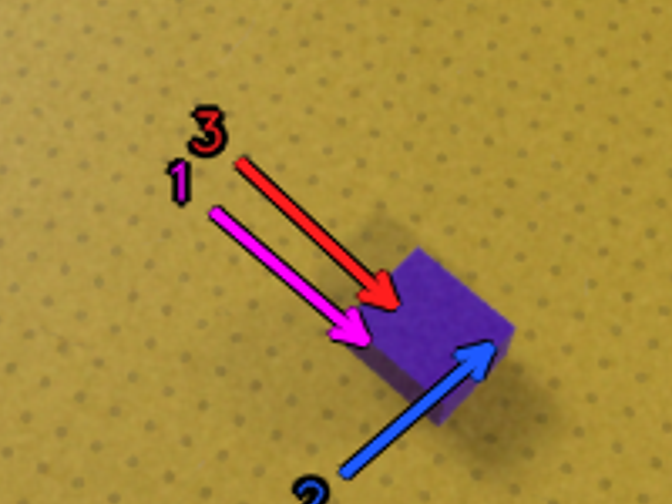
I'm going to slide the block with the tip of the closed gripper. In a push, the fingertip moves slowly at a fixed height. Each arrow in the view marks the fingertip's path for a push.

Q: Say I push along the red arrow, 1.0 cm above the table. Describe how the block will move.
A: It slides along with almost no turn.
